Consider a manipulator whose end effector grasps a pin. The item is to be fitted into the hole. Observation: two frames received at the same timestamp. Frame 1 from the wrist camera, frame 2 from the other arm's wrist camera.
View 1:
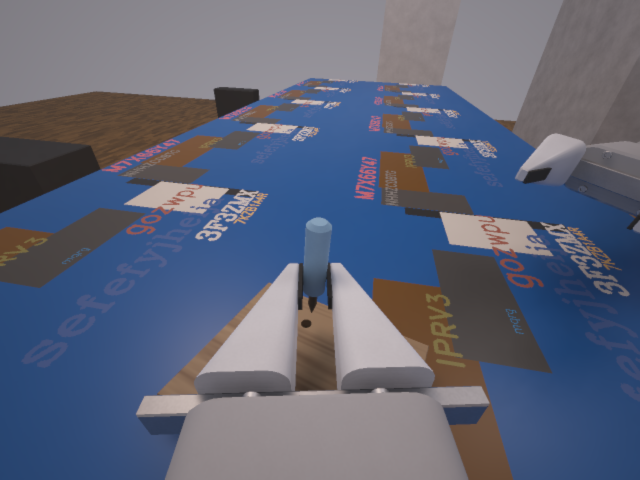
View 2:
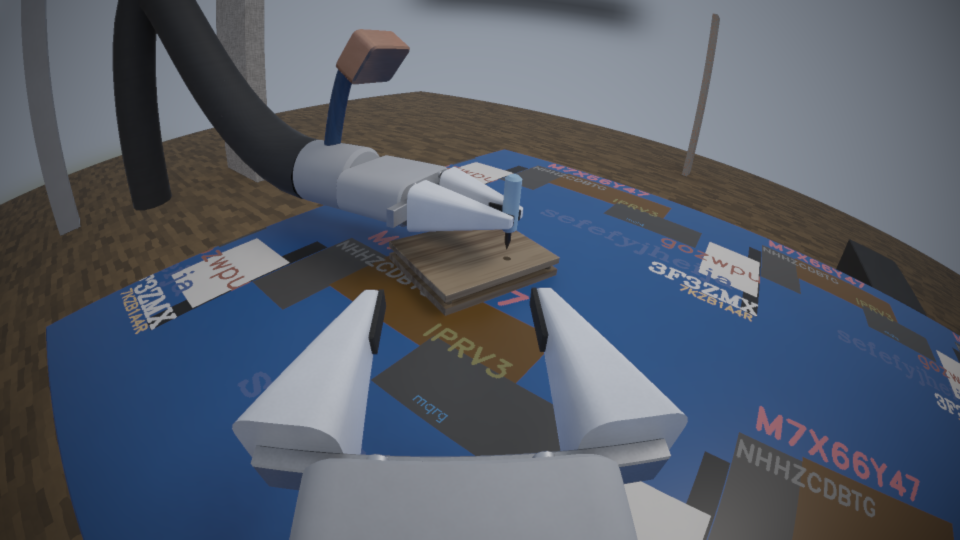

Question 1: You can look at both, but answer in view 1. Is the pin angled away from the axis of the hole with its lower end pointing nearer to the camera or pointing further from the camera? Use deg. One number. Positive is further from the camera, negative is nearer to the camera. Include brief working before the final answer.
Lower end at [311, 312]
50 mm back along its center line: [318, 230]
If it were straight, that would be at [312, 230]
The difference has a component of 0.1 px nearer to the camera
At about 1.26 px/mm, that's 0.1 / 1.26 = 0.1 mm
Its upper end leans asin(0.1 / 50) = 0° that way
So: 0

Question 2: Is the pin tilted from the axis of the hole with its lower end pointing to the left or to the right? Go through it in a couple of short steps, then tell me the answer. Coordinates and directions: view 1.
Lower end at [311, 312]
50 mm back along its center line: [318, 230]
If it were straight, that would be at [312, 230]
The difference has a component of 5.8 px to the right
At about 2.39 px/mm, that's 5.8 / 2.39 = 2.4 mm
Its upper end leans asin(2.4 / 50) = 3° that way, so its lower end points to the left
So: left
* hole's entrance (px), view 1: [306, 323]
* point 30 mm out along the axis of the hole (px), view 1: [306, 281]
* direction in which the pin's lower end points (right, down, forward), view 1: [-0.08, 0.81, 0.58]
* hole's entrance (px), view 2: [506, 258]
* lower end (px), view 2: [506, 249]
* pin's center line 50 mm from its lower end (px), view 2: [513, 181]
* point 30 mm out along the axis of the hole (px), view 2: [511, 219]
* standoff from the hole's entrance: 8.7 mm
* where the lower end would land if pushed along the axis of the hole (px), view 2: [505, 260]
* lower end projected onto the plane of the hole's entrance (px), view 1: [311, 323]
